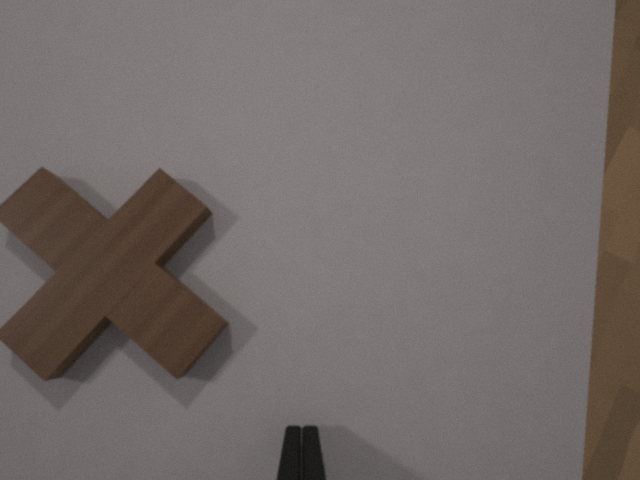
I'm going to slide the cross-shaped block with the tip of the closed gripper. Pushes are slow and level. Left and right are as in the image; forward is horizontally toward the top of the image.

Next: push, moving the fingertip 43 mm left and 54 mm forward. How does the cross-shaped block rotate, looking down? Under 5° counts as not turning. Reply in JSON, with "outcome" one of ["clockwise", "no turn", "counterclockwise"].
{"outcome": "counterclockwise"}
